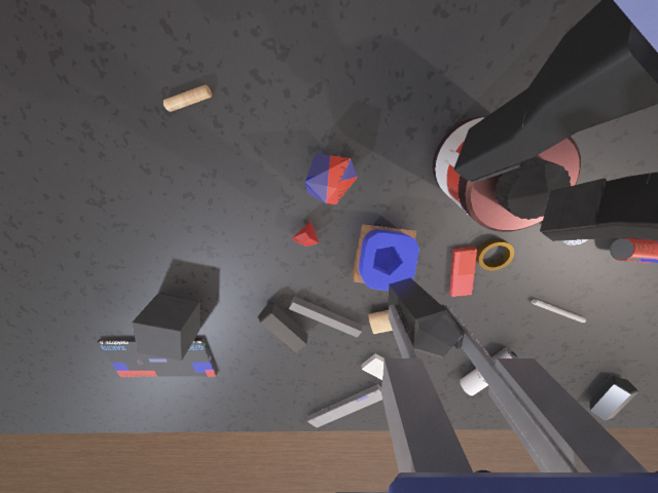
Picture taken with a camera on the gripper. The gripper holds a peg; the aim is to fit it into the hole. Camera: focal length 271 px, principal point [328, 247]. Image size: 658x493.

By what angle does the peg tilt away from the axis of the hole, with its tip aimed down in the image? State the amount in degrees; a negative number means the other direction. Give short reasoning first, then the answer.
Tip at [403, 294]
50 mm back along its center line: [435, 333]
If it were straight, that would be at [436, 336]
The difference has a component of 3.7 px up in the image
At about 2.18 px/mm, that's 3.7 / 2.18 = 1.7 mm
Its rear end leans asin(1.7 / 50) = 2° that way, so its tip points down in the image
So: 2
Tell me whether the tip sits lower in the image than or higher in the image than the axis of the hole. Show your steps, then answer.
Tip at [403, 294], hole at [387, 260]
Gap along the axis ≈ 43.2 mm
Pushed straight in, it lands at [387, 273]
Its miss has a component of 13.7 px down in the image
Scale that way ≈ 1.28 px/mm
Offset = 13.7 / 1.28 = 10.7 mm
So: Lower
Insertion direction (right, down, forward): [-0.01, -0.19, 0.98]
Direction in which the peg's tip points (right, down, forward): [0.00, -0.16, 0.99]
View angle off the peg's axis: 24°
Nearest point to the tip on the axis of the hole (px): [403, 277]
